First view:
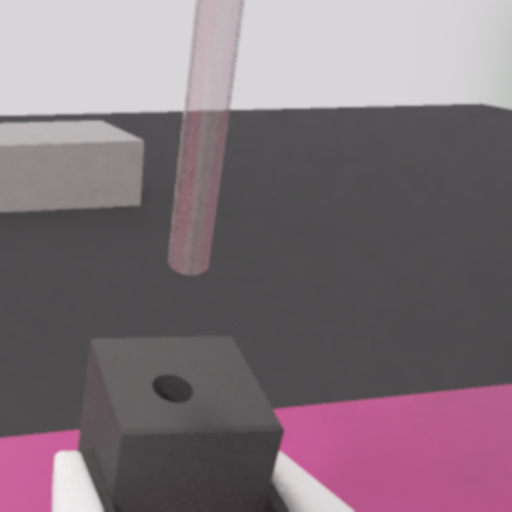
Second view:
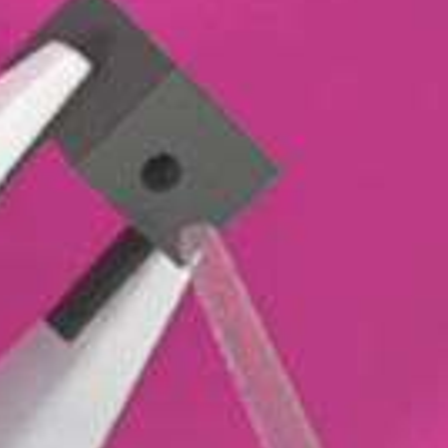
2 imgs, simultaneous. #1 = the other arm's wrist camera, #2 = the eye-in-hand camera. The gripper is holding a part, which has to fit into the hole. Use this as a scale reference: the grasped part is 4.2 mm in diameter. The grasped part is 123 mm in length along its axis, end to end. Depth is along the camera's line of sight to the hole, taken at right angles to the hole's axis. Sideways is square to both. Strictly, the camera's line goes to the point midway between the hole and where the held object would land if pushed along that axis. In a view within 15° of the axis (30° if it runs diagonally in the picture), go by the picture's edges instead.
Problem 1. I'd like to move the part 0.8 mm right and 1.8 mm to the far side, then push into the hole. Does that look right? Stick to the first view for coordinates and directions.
No. Swing the part's tail end 2 degrees right and 7 degrees to the far side, pivoting on its tip. Then make that move, and guide it straight in.
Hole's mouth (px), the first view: (172, 388)
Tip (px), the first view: (188, 262)
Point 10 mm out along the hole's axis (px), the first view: (184, 320)
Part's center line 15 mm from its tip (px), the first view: (202, 145)
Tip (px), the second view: (198, 241)
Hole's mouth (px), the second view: (161, 173)
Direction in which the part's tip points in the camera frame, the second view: [-0.09, -0.39, 0.92]
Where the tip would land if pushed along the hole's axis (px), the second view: (144, 173)
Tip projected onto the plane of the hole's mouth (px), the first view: (164, 396)
